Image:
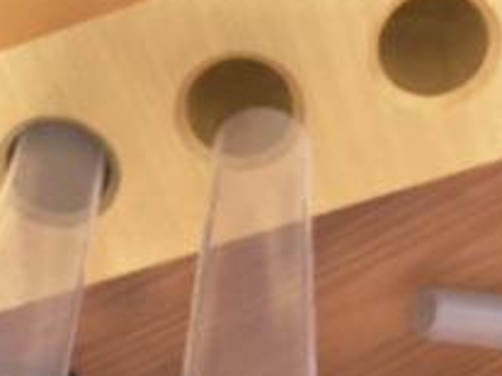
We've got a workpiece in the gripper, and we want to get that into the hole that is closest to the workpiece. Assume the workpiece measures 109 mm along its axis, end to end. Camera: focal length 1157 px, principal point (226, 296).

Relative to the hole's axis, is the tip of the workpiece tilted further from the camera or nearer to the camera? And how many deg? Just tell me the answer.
Further, 2°
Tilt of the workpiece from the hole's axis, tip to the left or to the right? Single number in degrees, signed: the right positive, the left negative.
+3
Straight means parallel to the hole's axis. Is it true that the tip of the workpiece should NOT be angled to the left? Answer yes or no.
no
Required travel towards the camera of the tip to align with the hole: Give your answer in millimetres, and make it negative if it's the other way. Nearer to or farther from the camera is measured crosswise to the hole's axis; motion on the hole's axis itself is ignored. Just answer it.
+3
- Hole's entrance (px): (239, 113)
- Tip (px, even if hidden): (261, 149)
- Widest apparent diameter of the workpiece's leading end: 86 px
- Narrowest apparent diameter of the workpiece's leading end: 78 px
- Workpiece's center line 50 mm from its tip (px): (250, 350)
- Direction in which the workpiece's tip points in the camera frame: [0.05, -0.54, 0.84]
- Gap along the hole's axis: 5 mm
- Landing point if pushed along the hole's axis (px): (260, 132)
